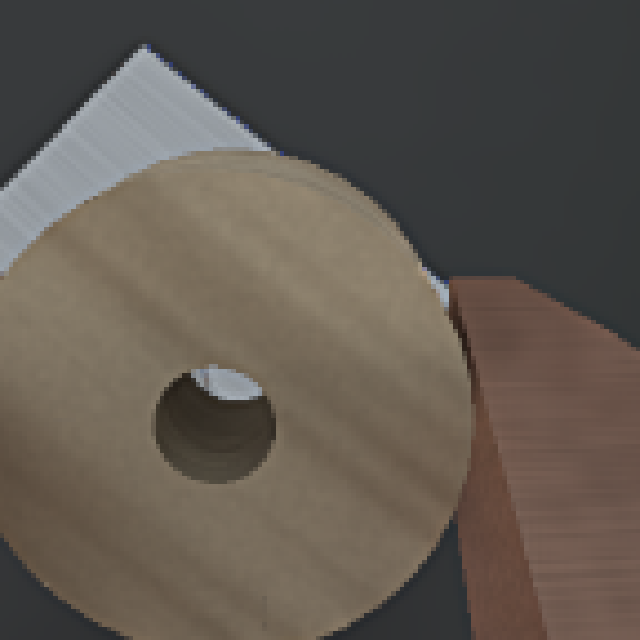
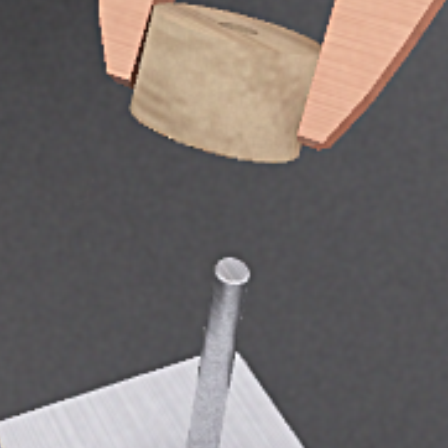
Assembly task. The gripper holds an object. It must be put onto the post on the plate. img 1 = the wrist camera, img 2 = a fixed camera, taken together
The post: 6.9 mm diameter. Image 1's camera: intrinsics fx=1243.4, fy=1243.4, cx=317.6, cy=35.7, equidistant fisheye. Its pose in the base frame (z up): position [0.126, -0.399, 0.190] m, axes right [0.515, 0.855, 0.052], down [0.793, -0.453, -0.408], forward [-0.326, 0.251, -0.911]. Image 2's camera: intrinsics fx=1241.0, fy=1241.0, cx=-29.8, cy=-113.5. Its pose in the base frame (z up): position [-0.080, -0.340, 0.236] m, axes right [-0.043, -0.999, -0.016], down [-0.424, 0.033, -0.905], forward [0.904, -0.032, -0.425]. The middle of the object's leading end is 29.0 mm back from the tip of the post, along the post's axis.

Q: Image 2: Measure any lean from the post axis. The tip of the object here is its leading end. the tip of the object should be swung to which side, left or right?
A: right

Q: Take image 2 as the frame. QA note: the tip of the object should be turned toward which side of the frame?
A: Right

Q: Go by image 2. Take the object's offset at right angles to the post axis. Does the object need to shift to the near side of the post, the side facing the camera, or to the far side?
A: near

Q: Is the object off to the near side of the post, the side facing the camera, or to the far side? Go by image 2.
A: far

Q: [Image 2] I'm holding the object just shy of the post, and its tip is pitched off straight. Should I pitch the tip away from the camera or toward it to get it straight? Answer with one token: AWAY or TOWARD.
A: AWAY

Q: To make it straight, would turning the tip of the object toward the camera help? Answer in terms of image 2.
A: No

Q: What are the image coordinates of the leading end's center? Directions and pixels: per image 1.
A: (235, 353)

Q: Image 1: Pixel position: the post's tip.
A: (174, 380)

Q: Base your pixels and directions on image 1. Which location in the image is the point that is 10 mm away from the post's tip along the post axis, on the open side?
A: (161, 359)

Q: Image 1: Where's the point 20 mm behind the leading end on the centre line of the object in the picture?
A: (214, 425)

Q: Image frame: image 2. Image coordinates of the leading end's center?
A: (213, 130)

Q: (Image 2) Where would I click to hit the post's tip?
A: (232, 269)

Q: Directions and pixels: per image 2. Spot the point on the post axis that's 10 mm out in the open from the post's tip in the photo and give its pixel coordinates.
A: (238, 232)

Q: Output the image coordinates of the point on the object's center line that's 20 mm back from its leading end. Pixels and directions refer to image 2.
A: (238, 28)

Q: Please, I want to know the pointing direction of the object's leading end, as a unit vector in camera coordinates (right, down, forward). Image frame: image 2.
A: [-0.21, 0.97, 0.11]

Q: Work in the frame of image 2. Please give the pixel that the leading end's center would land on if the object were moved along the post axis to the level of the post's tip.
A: (196, 241)

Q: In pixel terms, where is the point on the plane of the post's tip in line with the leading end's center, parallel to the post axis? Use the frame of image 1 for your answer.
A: (257, 416)

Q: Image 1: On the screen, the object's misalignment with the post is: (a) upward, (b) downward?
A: (b) downward

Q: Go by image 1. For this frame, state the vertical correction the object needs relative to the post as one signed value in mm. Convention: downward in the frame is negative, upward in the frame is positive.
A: +3.6 mm
